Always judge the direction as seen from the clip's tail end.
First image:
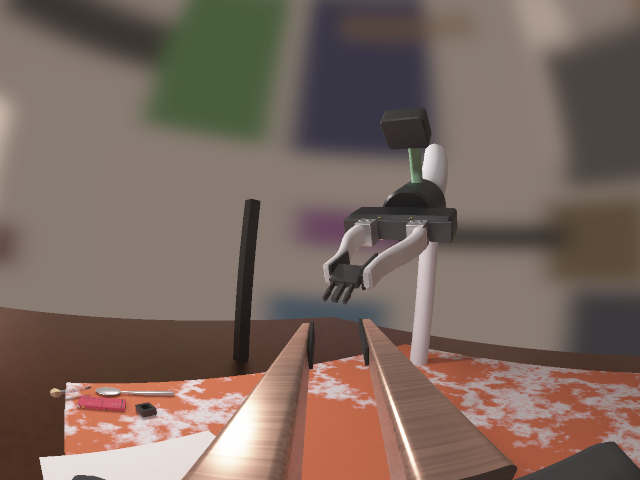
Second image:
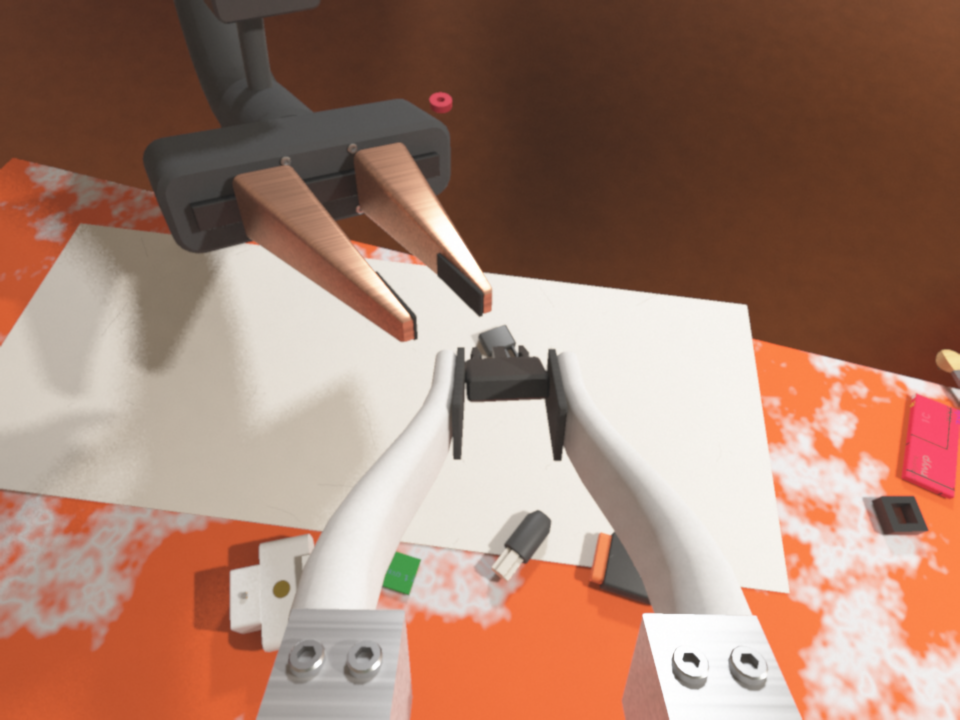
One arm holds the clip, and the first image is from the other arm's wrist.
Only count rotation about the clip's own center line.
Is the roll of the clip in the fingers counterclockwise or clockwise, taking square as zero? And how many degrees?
counterclockwise, 2.3 degrees
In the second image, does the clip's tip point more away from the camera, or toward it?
away
